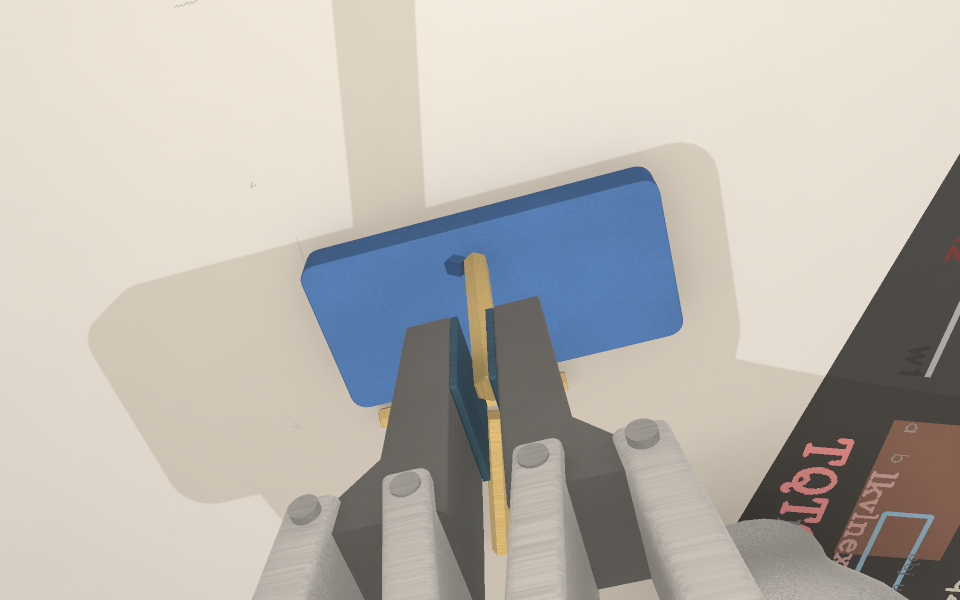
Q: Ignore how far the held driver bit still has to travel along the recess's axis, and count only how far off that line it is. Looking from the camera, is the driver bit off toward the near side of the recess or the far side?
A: Near side
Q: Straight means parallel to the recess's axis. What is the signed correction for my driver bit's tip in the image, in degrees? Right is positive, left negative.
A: 2°
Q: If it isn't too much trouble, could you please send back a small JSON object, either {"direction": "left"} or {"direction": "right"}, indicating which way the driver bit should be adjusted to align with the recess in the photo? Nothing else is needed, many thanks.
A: {"direction": "left"}
